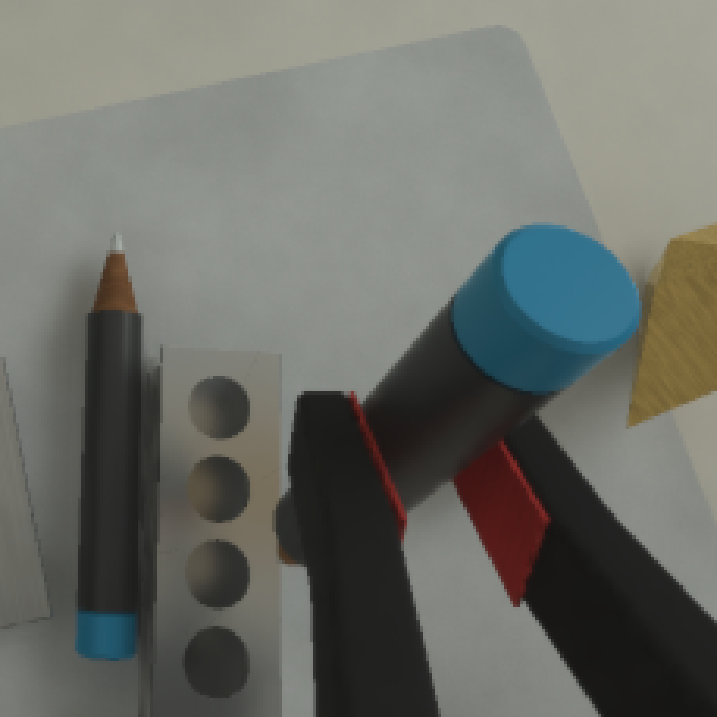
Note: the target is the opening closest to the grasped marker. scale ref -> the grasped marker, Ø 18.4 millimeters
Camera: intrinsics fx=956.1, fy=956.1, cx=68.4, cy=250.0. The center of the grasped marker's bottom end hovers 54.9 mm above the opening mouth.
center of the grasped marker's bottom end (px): [280, 560]
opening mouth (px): [218, 573]
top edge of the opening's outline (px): [216, 539]
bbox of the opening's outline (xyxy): [185, 539, 250, 609]
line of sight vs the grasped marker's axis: 22°
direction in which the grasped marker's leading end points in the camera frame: [-0.08, 0.53, 0.84]
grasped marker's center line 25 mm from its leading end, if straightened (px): [312, 567]
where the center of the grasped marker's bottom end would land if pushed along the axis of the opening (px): [228, 550]

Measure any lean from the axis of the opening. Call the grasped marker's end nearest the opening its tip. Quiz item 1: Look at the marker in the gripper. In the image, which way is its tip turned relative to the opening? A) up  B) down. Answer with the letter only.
B

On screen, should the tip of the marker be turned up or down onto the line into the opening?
up

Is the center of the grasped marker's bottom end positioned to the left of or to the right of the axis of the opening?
right

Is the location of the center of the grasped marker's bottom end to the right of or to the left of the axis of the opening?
right

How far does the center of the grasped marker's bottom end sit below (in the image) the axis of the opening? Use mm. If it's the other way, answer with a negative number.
-7

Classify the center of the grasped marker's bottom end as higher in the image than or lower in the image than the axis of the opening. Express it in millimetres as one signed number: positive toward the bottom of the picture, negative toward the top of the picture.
-7

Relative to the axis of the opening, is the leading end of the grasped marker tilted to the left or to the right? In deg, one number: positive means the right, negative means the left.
-1

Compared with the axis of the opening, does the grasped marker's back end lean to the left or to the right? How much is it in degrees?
right, 1°
